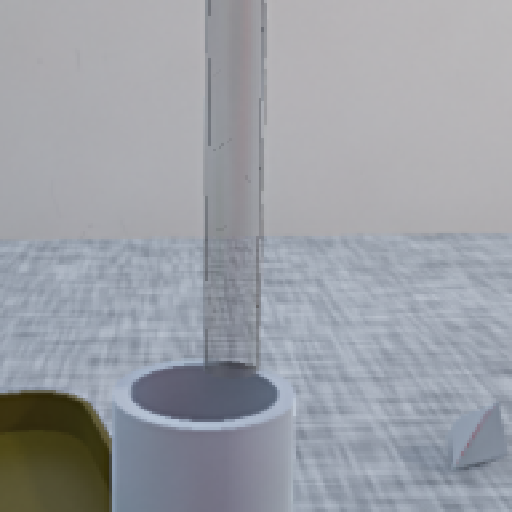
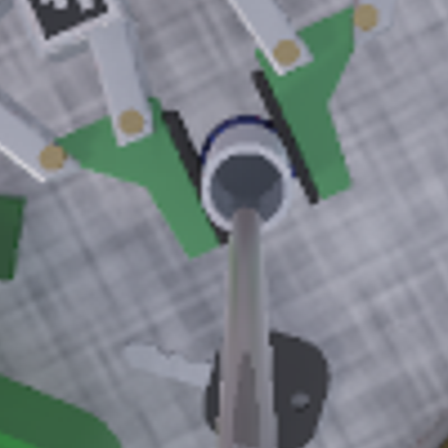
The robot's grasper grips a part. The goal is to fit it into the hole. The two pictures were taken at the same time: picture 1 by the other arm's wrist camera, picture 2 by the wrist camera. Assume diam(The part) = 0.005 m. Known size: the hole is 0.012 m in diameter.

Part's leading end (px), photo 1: (231, 368)
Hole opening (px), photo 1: (204, 390)
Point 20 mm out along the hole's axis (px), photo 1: (207, 143)
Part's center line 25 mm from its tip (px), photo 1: (235, 74)
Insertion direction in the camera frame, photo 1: [-0.01, 0.99, 0.16]
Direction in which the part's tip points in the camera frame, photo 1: [-0.01, 0.99, 0.15]
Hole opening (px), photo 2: (247, 189)
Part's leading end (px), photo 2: (246, 222)
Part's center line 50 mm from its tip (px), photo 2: (246, 290)
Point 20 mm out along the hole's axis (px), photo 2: (246, 209)
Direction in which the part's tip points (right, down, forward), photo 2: [0.01, -0.02, 1.00]
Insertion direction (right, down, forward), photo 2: [0.02, -0.02, 1.00]
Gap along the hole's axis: 0 mm
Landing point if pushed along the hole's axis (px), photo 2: (246, 222)
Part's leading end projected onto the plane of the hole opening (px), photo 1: (231, 369)
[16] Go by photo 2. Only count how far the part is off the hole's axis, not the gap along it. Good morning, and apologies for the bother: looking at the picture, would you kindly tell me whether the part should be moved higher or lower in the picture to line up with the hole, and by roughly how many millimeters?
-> Higher, by 5 mm
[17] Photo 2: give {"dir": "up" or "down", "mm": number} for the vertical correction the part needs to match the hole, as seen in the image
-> {"dir": "up", "mm": 5}
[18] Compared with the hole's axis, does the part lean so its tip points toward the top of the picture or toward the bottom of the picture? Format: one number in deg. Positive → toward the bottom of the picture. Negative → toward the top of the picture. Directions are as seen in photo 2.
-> 0
